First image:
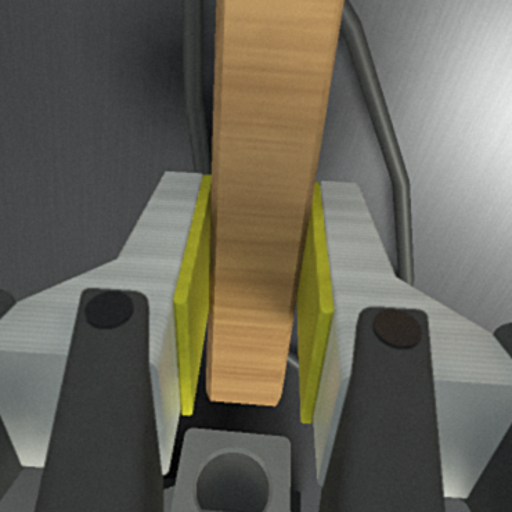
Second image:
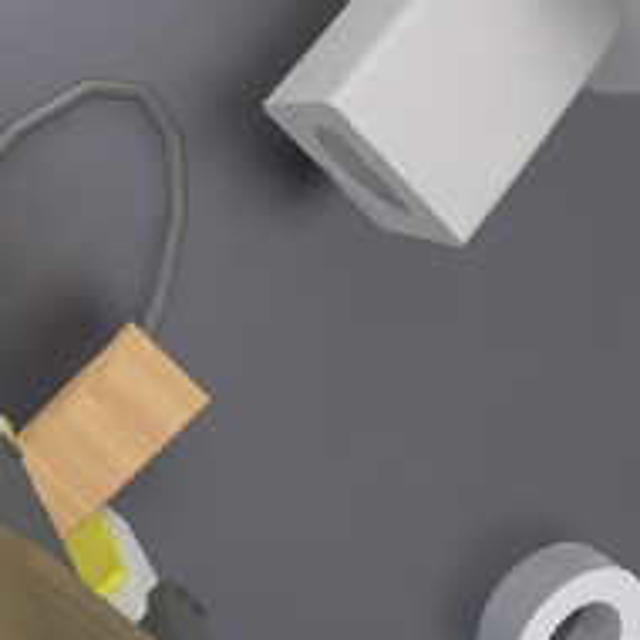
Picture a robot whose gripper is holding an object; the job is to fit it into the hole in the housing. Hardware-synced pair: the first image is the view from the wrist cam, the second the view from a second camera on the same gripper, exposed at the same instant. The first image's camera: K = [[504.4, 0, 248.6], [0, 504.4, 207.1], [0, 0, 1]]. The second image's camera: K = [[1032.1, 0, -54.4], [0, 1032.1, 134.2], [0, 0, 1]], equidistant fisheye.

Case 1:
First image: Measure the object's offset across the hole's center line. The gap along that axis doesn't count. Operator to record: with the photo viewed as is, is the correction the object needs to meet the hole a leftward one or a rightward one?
Leftward
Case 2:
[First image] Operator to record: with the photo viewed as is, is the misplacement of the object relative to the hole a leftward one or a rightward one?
Rightward
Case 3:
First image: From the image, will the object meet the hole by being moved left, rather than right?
Yes
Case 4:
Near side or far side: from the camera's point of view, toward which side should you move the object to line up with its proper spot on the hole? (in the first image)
Near side
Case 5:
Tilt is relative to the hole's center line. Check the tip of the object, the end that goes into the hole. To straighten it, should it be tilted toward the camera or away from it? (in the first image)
Away from it
